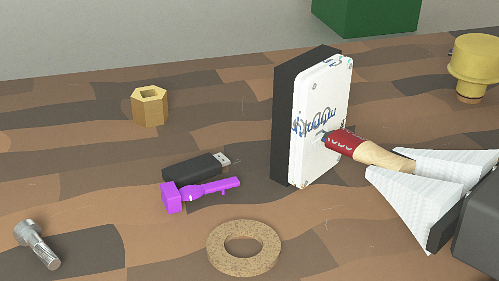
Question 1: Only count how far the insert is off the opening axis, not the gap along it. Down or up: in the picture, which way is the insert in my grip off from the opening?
up

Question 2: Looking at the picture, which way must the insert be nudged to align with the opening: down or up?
Down

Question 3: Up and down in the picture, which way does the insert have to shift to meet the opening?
Down

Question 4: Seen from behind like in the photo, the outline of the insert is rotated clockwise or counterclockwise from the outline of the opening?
clockwise

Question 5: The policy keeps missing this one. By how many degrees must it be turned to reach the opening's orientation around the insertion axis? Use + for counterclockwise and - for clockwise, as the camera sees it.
10.0°

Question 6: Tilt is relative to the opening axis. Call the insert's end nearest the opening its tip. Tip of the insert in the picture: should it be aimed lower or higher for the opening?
lower

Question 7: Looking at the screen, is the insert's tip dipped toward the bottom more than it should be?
No

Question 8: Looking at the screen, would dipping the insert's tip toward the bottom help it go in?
Yes

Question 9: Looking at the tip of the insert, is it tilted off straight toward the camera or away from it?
Away

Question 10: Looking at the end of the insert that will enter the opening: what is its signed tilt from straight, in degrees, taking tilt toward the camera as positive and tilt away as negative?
-4.4°
